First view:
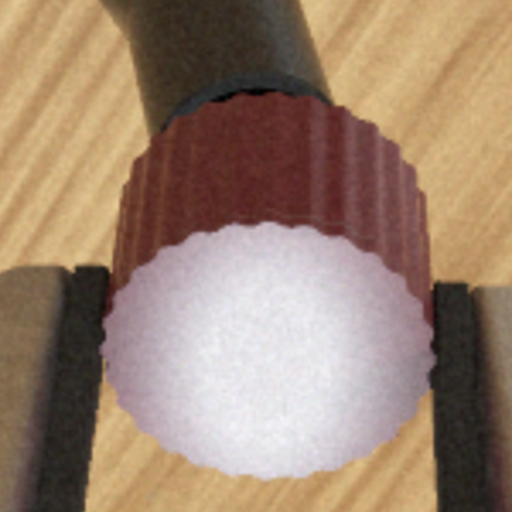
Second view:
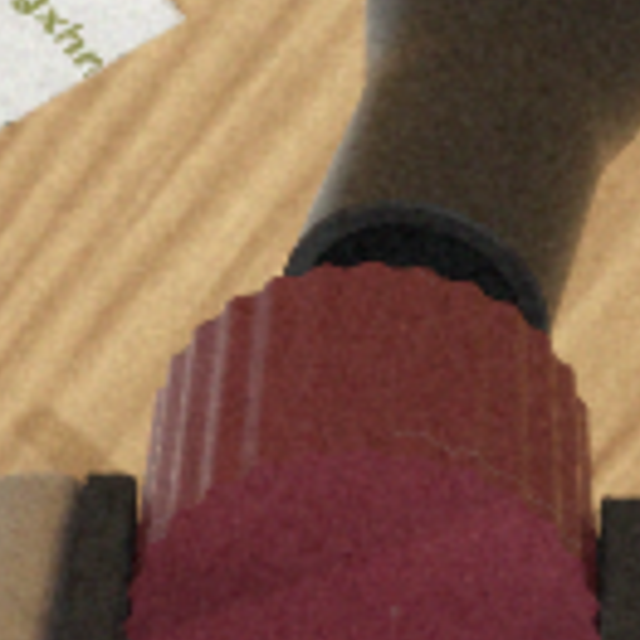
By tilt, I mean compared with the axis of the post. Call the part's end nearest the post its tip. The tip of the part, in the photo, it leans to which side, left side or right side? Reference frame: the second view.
left

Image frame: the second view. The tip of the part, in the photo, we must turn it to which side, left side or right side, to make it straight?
right

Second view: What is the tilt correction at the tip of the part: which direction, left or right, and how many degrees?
Right, 11.0°

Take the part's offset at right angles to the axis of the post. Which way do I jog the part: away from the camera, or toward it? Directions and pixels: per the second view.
toward

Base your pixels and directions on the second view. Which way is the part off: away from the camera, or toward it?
away
